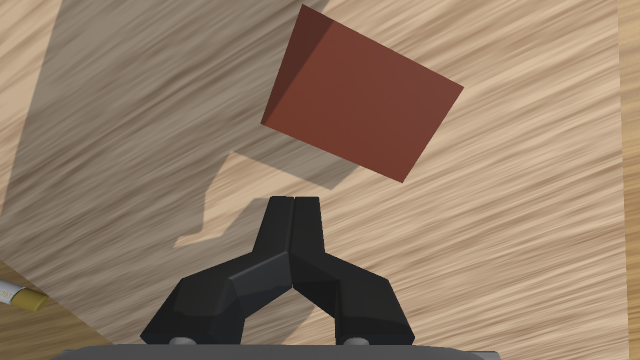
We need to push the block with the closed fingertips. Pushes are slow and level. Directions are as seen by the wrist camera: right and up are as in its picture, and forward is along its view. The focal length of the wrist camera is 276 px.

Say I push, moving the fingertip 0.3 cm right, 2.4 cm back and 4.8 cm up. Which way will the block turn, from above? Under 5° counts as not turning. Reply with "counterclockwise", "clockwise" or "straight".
clockwise

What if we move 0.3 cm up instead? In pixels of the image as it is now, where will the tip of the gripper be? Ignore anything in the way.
(295, 208)
